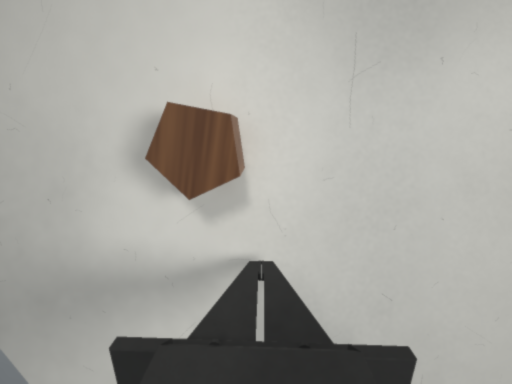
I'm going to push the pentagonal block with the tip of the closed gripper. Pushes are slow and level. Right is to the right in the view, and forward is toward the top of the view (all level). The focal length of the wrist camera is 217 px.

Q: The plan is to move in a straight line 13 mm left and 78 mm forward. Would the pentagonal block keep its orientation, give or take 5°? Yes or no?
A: No
